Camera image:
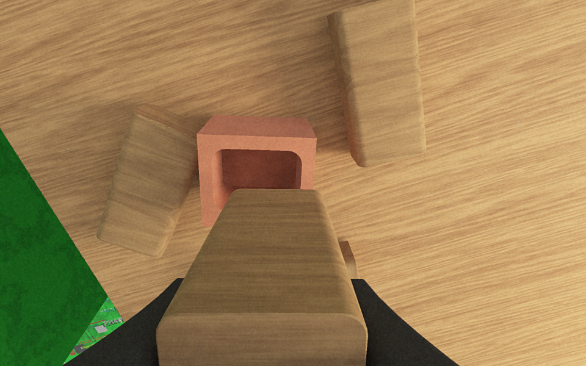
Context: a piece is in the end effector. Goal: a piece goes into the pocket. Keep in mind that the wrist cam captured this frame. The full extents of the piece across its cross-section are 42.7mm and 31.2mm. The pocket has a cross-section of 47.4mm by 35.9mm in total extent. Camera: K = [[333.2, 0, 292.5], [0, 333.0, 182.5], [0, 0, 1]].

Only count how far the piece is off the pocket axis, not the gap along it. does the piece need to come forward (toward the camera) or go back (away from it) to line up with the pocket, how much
forward, 7 mm
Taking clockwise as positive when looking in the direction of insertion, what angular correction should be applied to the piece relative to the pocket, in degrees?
2°
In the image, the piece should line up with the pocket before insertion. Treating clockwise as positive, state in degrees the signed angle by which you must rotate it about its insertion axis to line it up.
+2°
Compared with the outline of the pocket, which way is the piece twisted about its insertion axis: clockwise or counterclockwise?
It's twisted counterclockwise.
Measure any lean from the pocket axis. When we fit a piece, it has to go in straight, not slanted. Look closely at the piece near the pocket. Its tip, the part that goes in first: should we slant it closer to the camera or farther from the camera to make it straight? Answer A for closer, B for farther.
A
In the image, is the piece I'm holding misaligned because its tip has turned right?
Yes
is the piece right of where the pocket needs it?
yes
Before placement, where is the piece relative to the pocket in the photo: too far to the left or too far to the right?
It's too far to the right.
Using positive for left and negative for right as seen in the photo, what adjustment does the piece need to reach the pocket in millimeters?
+11 mm
